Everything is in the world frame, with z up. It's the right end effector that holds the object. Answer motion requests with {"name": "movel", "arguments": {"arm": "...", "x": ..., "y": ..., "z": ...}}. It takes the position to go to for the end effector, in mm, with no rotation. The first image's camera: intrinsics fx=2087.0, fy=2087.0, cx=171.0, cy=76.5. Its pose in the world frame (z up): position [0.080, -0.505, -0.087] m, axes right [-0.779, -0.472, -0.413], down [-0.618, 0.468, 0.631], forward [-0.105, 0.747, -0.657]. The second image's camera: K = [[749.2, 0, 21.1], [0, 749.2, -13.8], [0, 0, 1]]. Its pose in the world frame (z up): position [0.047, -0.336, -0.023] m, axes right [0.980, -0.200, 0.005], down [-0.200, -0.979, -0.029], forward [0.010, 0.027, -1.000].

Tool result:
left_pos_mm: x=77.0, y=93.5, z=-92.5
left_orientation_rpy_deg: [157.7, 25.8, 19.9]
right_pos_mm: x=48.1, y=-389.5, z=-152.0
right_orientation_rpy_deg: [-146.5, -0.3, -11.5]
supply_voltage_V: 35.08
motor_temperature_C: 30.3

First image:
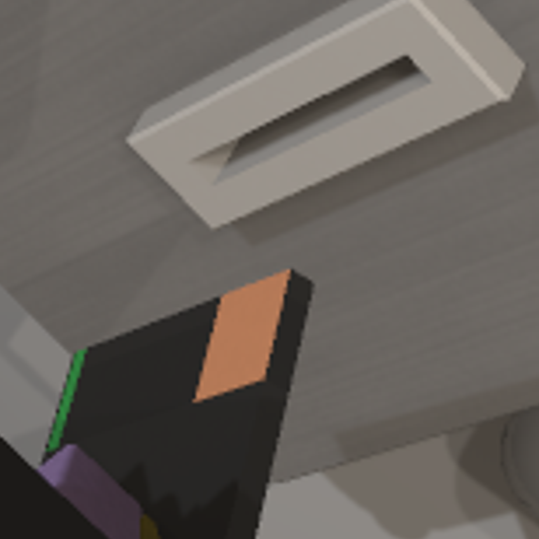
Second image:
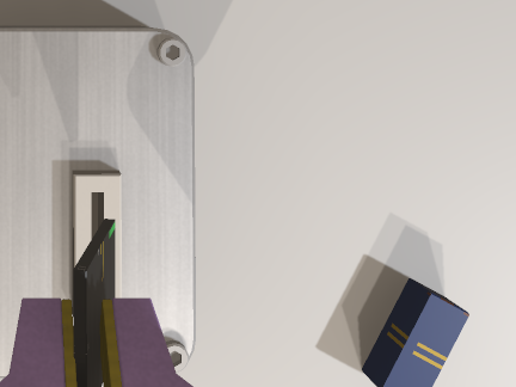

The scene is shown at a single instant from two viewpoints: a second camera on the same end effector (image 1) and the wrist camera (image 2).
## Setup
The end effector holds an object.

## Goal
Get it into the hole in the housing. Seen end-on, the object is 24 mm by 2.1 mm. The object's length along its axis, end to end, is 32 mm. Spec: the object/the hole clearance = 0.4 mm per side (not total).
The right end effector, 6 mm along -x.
{"name": "movel", "arguments": {"arm": "right", "x": 42.1, "y": -389.5, "z": -152.0}}
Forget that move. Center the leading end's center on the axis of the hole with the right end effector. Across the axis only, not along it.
{"name": "movel", "arguments": {"arm": "right", "x": 47.9, "y": -389.6, "z": -152.0}}
